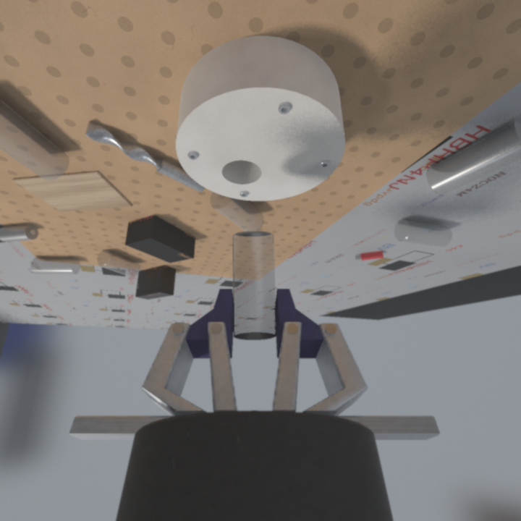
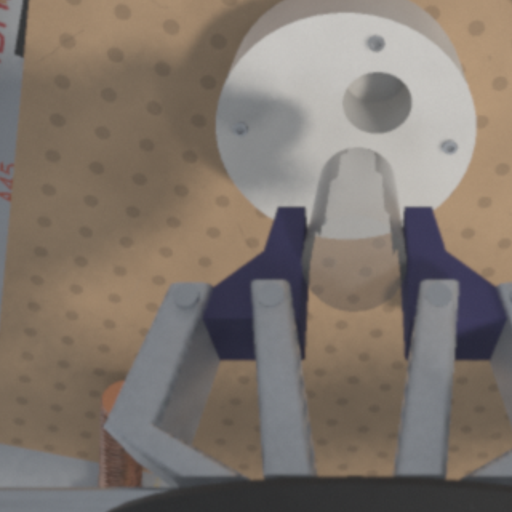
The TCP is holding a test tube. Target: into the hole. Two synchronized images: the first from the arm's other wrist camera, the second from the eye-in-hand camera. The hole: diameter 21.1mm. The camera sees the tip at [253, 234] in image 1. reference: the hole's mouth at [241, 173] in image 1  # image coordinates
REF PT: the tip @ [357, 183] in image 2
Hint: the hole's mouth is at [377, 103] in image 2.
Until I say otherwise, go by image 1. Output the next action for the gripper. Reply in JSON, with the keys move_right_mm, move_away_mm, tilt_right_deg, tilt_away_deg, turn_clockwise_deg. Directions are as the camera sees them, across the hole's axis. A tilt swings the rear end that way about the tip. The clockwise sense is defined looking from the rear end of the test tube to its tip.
{"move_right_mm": -6.0, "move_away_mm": 4.1, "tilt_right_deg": -1, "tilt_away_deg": -16, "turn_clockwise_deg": 0}
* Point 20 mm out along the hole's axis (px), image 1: [241, 206]
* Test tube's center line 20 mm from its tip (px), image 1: [253, 275]
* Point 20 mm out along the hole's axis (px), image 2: [379, 136]
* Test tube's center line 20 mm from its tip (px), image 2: [356, 211]
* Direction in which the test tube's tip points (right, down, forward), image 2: [0.02, -0.26, 0.97]
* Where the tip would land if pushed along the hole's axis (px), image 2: [357, 115]
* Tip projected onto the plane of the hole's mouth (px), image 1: [253, 168]
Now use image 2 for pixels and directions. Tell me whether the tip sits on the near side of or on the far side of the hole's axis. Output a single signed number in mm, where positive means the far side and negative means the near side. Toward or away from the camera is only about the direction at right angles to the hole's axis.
4
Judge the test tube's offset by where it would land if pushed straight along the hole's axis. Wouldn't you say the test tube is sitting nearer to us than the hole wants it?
No
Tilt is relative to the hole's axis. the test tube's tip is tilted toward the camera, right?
no
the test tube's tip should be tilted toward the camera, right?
yes
